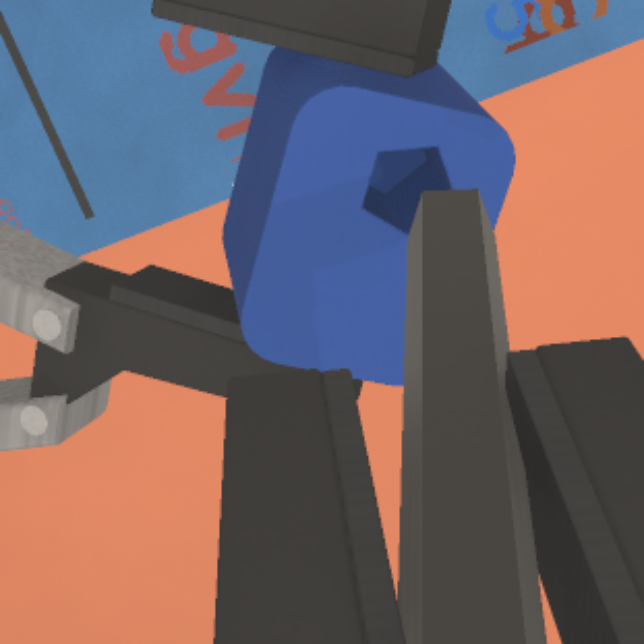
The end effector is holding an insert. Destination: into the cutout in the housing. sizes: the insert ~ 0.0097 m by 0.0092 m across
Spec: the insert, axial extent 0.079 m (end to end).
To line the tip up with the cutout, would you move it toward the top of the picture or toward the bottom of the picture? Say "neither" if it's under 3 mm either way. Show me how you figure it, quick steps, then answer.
Tip at (451, 224), cutout at (409, 189)
Gap along the axis ≈ 11.4 mm
Pushed straight in, it lands at (429, 193)
Its miss has a component of 4.3 px toward the bottom of the picture
Scale that way ≈ 8.08 px/mm
Offset = 4.3 / 8.08 = 0.5 mm
Final answer: neither

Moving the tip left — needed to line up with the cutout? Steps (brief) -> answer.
Tip at (451, 224), cutout at (409, 189)
Gap along the axis ≈ 11.4 mm
Pushed straight in, it lands at (429, 193)
Its miss has a component of 20.3 px right
Scale that way ≈ 8.31 px/mm
Offset = 20.3 / 8.31 = 2.4 mm
Final answer: yes

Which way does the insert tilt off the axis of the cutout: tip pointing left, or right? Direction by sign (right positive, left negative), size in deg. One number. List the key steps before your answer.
Tip at (451, 224)
50 mm back along its center line: (462, 456)
If it were straight, that would be at (598, 438)
The difference has a component of 129.3 px left
At about 12.59 px/mm, that's 129.3 / 12.59 = 10.3 mm
Its tail end leans asin(10.3 / 50) = 12° that way, so its tip points right
Final answer: +12

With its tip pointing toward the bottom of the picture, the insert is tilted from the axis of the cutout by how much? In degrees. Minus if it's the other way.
-2
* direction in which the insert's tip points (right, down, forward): [0.14, -0.45, 0.88]
